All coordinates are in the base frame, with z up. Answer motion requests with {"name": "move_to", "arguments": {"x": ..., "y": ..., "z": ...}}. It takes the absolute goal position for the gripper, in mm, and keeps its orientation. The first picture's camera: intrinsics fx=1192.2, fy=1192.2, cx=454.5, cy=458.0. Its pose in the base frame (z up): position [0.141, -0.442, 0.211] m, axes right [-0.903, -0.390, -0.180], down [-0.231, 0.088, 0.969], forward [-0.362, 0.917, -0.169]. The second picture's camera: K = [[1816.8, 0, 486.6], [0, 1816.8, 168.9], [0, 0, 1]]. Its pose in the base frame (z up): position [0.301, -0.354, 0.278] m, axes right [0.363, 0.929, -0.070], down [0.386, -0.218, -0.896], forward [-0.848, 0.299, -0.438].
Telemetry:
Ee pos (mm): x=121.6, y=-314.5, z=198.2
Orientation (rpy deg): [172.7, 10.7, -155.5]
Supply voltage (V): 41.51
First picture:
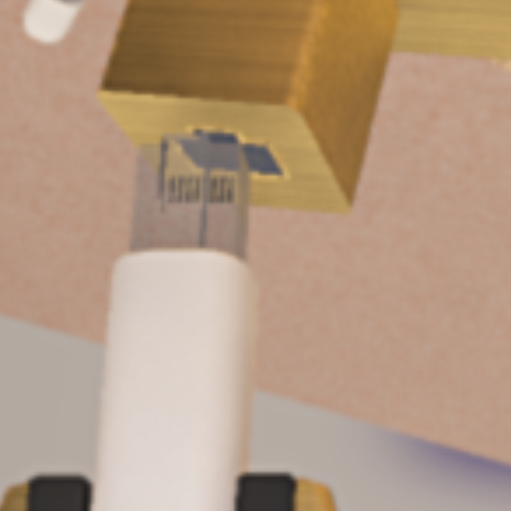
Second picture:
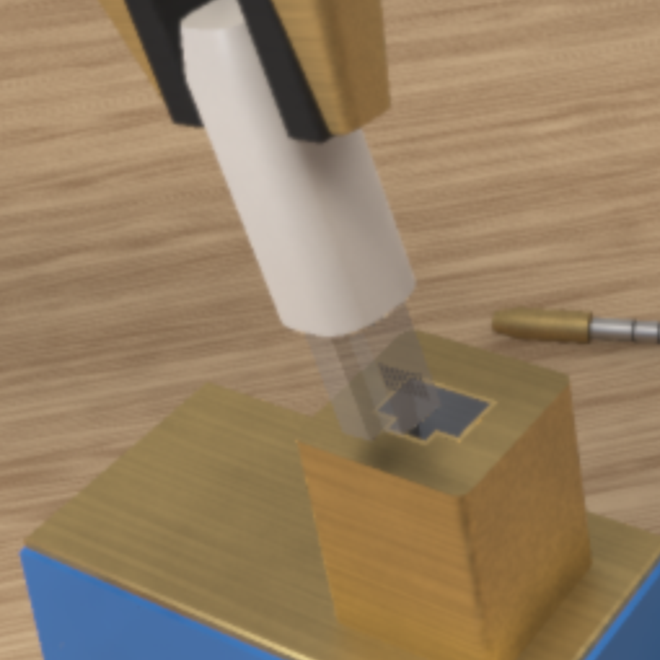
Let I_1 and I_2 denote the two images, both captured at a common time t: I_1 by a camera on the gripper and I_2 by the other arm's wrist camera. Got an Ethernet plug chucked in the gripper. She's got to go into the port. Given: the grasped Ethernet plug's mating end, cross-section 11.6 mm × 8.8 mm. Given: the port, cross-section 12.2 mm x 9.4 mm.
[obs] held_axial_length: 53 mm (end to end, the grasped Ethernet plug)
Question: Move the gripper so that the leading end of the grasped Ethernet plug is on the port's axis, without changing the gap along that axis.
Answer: {"name": "move_to", "arguments": {"x": 117.1, "y": -308.1, "z": 198.9}}
